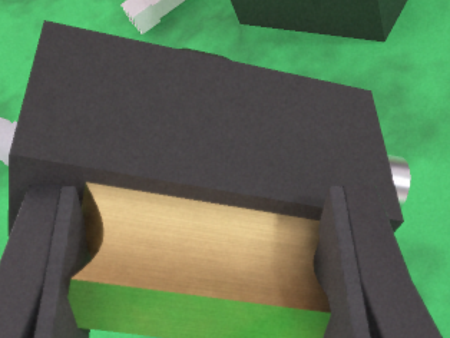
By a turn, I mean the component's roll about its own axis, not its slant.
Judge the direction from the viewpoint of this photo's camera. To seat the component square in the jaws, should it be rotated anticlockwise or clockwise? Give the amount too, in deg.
anticlockwise, 15°
